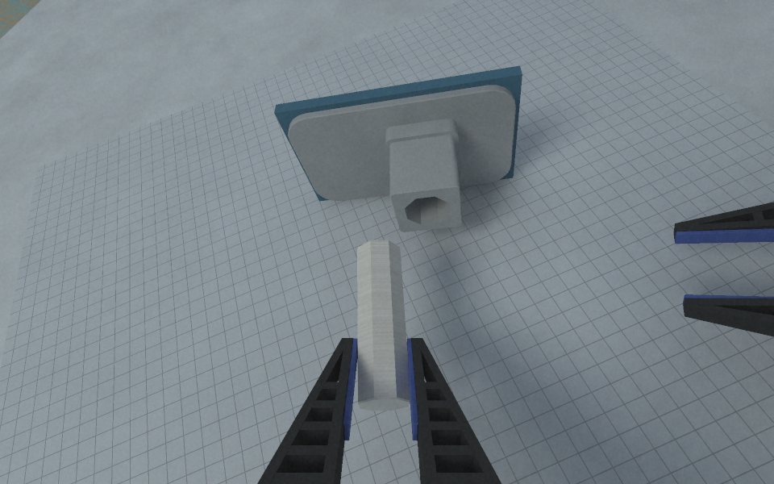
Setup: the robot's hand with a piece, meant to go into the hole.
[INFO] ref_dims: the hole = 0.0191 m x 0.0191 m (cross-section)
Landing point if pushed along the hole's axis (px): (379, 204)
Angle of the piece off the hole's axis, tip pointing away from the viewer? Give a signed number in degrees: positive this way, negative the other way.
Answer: 0.3
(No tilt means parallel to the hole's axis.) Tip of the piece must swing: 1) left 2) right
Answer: 2
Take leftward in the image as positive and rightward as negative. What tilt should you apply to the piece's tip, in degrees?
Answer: -2.4°
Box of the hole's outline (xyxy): [405, 196, 450, 224]
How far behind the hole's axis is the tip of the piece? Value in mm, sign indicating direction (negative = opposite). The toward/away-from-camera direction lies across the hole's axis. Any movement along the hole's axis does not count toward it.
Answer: -6.1
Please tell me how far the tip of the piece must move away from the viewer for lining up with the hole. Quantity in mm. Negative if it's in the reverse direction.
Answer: 6.1
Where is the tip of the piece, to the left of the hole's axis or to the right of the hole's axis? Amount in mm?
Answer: 20.8 mm left
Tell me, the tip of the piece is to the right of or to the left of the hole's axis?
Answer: Left
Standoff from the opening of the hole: 23.4 mm
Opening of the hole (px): (427, 211)
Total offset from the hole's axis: 21.6 mm
